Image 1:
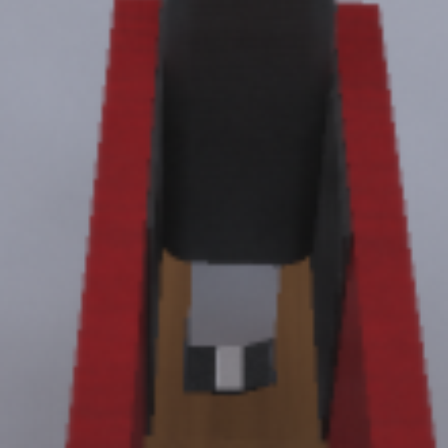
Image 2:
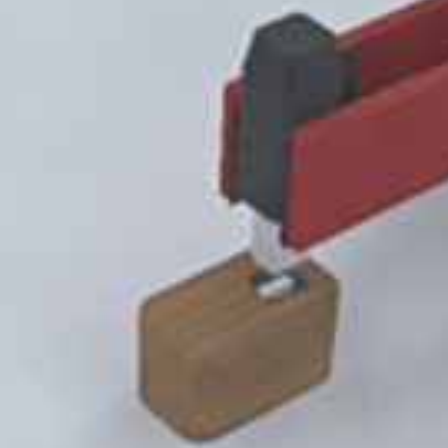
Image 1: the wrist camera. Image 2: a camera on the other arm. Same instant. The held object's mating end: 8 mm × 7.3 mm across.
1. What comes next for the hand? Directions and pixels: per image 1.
It's lined up and straight, so slide it straight in.
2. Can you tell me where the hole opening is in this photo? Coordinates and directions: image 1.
(229, 355)
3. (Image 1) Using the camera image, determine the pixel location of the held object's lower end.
(231, 314)
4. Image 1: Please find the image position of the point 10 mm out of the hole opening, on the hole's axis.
(233, 276)
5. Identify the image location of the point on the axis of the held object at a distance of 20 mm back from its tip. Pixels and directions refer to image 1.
(241, 140)
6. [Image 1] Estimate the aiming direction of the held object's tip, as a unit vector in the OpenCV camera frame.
[-0.03, 0.79, 0.62]
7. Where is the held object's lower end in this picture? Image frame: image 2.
(277, 256)
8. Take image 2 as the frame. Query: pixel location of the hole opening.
(275, 281)
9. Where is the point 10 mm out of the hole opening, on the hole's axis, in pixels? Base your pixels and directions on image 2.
(279, 234)
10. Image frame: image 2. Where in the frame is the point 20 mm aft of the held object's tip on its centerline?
(285, 156)
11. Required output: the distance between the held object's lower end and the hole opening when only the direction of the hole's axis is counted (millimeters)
5
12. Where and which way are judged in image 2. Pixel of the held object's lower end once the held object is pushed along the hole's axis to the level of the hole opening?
(275, 281)
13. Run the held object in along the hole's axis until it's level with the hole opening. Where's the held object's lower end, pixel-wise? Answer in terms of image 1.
(229, 355)
